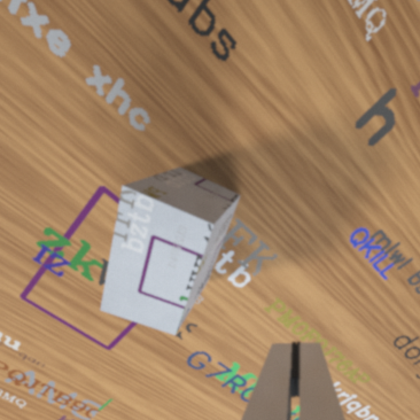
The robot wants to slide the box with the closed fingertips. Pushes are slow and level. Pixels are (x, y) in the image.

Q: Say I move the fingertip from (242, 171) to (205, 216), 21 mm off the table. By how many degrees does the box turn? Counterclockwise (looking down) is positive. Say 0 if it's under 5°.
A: 0
